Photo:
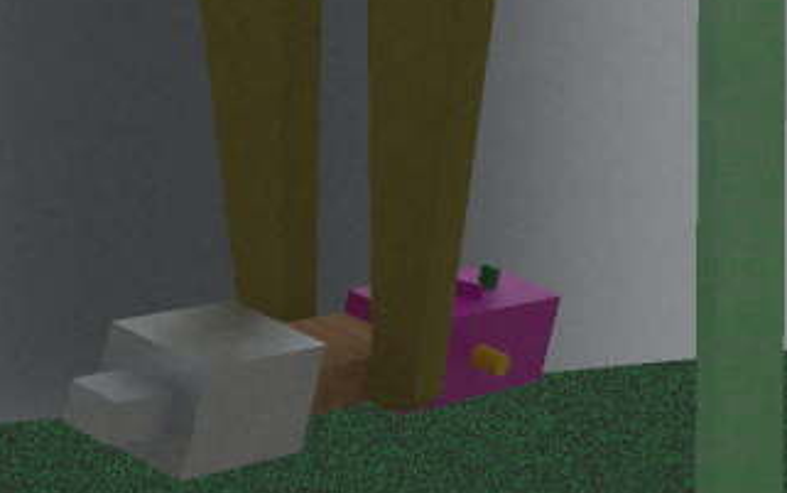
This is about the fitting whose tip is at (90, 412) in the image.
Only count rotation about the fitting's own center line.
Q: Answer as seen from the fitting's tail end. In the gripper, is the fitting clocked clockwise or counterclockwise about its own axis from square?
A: counterclockwise
